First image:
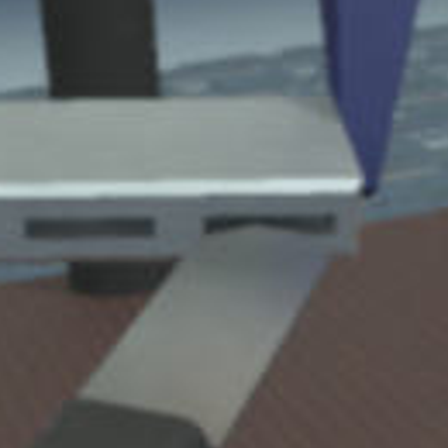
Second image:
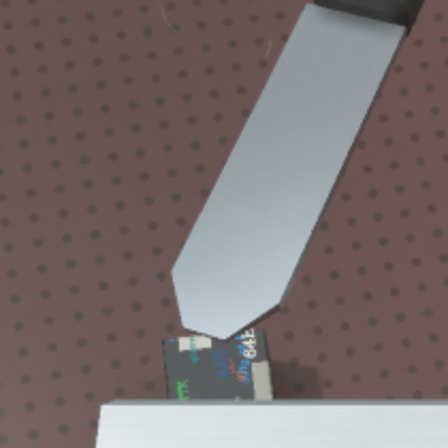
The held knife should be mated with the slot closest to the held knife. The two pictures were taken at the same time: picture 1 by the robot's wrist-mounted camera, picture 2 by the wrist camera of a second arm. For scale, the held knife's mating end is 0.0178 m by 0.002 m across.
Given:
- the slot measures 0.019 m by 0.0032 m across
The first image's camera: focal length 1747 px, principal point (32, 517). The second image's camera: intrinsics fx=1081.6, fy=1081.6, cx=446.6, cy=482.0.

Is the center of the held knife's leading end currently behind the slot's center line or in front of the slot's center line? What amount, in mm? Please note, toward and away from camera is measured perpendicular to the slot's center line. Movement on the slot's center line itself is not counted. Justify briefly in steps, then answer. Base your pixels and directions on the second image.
The second image: tip at (204, 335), slot at (204, 414)
The first image: tip at (278, 232), slot at (269, 225)
Let g be the gap along the axis, d the offset away from the second image's camera, and s the offset to the right in the second image
s ≈ -0.9 mm
In the second image it looks 11.8 mm out along the axis: 0.92 g - 0.4 d = 11.8
In the first image it looks 1.2 mm out along the axis: 0.38 g + 0.92 d - 0.02 s = 1.2
Solving: g = 11.3 mm, d = -3.4 mm
Answer: in front, 3.4 mm
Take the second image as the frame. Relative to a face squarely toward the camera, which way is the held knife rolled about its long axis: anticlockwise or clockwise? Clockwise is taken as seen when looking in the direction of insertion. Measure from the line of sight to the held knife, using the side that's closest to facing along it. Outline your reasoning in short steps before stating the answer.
Across its tip, its midline runs from (184, 329) to (225, 341)
Square to the camera, that would run from (183, 324) to (225, 345)
So it's rolled about 25° clockwise
Answer: clockwise
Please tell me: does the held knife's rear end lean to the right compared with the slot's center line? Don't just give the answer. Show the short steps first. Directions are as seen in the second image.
Tip at (204, 335)
50 mm back along its center line: (328, 79)
If it were straight, that would be at (228, 66)
The difference has a component of 99.2 px to the right
At about 6.21 px/mm, that's 99.2 / 6.21 = 16.0 mm
Its rear end leans asin(16.0 / 50) = 19° that way, so its tip points to the left
Answer: yes
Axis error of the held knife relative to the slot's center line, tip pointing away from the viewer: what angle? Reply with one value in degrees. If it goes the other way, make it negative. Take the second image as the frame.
5
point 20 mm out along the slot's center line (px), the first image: (282, 281)
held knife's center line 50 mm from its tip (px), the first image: (172, 389)
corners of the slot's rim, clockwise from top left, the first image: (203, 216), (336, 214), (335, 235), (203, 237)
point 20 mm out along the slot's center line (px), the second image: (214, 296)
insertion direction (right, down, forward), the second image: [0.00, 0.94, -0.35]
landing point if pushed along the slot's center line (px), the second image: (198, 404)
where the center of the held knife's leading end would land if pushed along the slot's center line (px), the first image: (271, 202)
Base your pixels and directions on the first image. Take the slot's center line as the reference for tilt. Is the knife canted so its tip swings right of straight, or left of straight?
Right
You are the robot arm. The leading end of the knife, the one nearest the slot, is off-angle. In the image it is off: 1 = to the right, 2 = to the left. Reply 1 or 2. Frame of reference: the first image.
1
